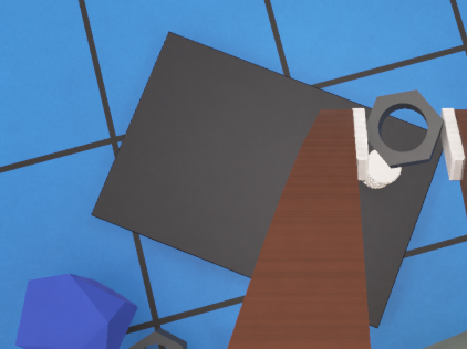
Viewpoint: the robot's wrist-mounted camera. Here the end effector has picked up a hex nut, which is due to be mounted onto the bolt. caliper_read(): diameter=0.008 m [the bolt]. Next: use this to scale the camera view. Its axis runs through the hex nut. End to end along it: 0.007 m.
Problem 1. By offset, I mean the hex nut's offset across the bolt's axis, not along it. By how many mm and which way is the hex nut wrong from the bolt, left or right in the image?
2.2 mm right
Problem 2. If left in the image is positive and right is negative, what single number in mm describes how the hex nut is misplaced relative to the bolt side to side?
-2.2 mm
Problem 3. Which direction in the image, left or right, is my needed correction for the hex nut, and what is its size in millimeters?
Left, 2.2 mm
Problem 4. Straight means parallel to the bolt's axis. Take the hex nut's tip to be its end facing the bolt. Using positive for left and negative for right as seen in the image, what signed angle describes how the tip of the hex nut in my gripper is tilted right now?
-9°
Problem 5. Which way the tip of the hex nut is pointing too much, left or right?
It points too much to the right.
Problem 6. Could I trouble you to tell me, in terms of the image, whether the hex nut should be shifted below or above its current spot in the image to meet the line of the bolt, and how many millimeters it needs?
Below, 4.8 mm
